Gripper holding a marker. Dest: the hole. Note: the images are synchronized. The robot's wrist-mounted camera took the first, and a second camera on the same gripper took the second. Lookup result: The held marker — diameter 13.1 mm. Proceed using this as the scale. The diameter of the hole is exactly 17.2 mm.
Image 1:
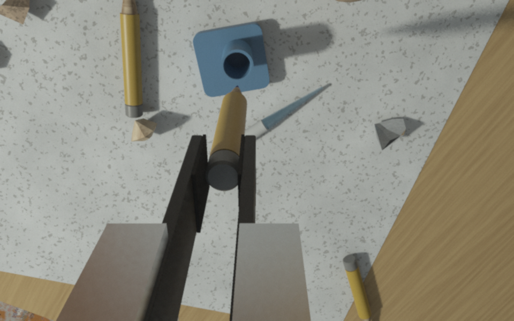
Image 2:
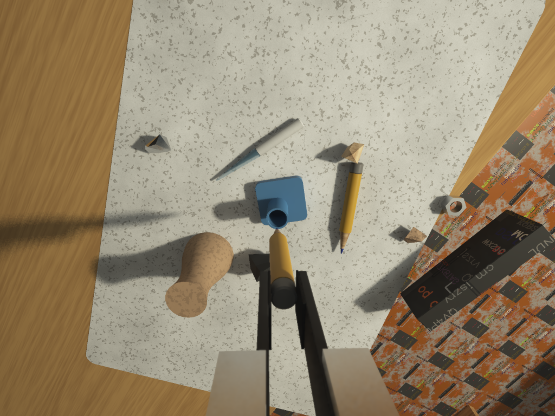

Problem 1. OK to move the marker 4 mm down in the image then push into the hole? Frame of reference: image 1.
No. That move goes the wrong way. Tilt the marker's tail end 3° right and 3° up in the image, pivoting on its leading end. Shift the marker 4 mm up in the image. Then slide it straight in.
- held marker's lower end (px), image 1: [237, 86]
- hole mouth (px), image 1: [237, 65]
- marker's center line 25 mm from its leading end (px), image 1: [234, 101]
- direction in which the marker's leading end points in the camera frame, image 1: [0.00, -0.48, 0.88]
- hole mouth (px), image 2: [277, 218]
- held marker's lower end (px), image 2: [276, 228]
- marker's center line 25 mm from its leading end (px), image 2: [277, 239]
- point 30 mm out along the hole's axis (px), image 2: [276, 231]
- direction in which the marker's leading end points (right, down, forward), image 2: [-0.04, -0.27, 0.96]
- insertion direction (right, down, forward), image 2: [0.01, -0.31, 0.95]
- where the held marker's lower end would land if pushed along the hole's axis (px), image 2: [277, 214]
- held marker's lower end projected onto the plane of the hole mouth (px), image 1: [237, 71]
